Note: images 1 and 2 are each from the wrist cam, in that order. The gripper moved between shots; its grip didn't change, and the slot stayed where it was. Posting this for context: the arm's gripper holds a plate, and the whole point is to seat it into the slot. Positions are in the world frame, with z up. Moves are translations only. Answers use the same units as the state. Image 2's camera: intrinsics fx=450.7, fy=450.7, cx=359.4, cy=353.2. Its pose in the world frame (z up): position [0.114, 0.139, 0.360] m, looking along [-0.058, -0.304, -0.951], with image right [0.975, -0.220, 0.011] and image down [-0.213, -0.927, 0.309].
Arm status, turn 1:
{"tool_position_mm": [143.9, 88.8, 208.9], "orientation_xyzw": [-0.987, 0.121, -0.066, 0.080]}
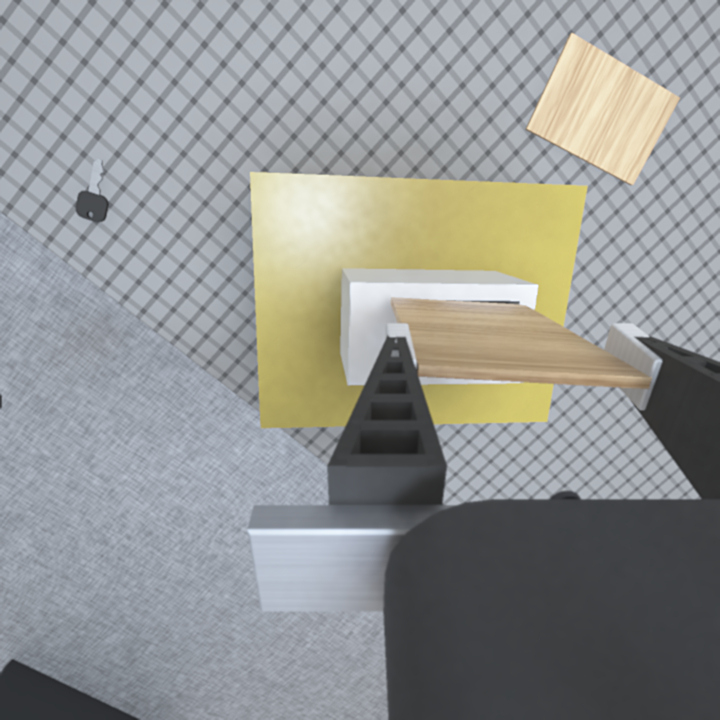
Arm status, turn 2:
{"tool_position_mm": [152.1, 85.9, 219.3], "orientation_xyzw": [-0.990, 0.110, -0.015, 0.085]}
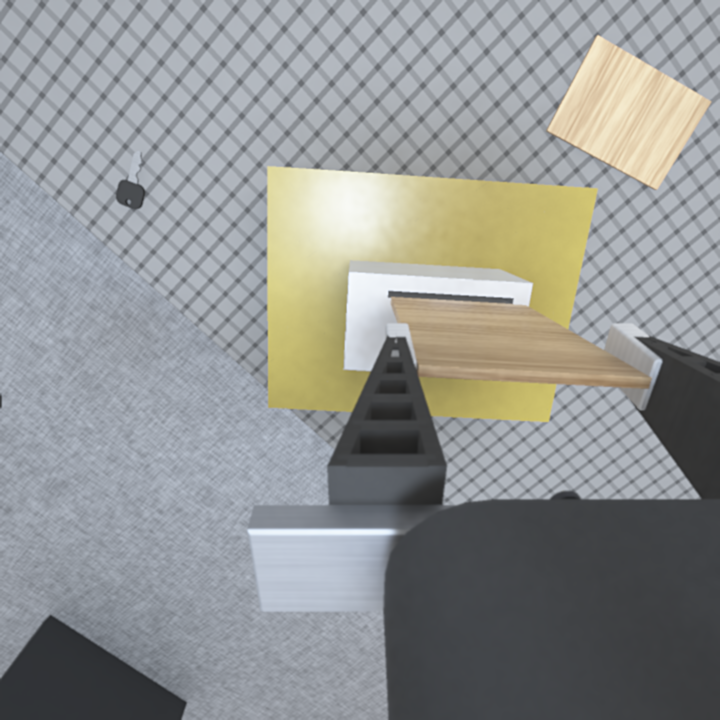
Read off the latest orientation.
[-0.990, 0.110, -0.015, 0.085]
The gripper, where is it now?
[152.1, 85.9, 219.3]
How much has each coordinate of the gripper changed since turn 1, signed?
[8.2, -2.9, 10.4]
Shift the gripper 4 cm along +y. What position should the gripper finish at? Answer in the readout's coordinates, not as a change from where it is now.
[152.1, 125.9, 219.3]
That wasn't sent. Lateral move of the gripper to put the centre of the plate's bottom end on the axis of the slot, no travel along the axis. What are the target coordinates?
[152.1, 85.8, 219.3]
